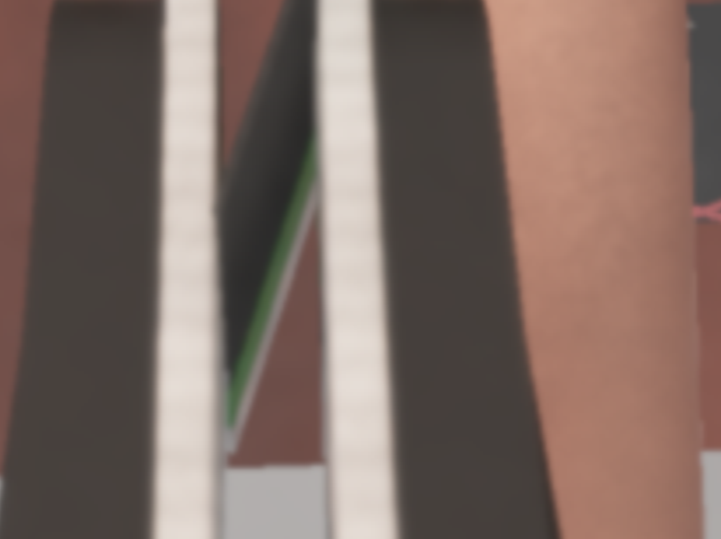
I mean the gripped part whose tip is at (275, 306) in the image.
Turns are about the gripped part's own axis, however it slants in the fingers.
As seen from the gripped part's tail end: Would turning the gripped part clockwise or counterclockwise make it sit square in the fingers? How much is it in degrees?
counterclockwise, 18 deg
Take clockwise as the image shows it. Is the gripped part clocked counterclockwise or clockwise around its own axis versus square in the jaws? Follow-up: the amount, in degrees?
clockwise, 18 deg
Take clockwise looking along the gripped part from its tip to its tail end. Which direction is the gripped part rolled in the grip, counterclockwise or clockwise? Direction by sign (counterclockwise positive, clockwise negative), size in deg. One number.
18
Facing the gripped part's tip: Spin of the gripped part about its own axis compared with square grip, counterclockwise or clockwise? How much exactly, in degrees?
counterclockwise, 18 deg
